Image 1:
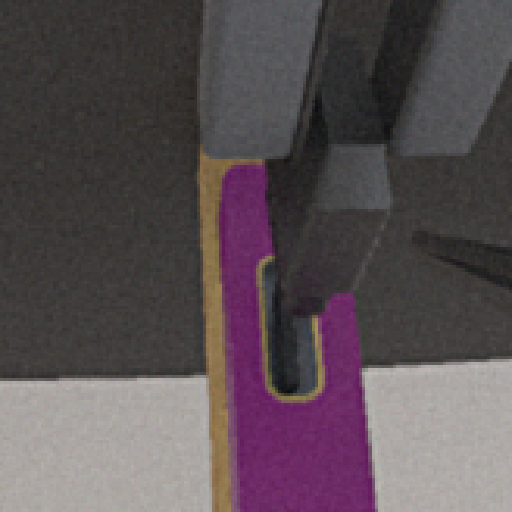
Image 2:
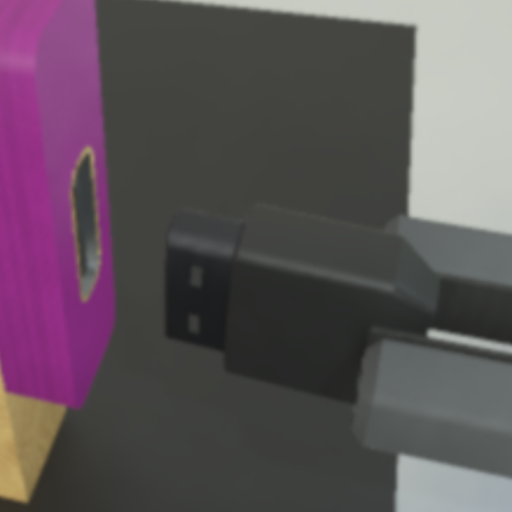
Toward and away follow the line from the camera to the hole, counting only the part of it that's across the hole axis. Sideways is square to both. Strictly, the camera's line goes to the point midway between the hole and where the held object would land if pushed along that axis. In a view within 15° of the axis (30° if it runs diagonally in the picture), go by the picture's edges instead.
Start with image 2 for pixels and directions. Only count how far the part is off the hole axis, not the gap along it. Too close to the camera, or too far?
Too far.
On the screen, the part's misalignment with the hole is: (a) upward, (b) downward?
(b) downward
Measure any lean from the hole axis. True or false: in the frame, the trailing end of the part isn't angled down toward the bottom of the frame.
False
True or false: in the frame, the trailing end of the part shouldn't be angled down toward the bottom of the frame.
True
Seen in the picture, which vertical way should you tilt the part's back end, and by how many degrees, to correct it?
Up, 2°
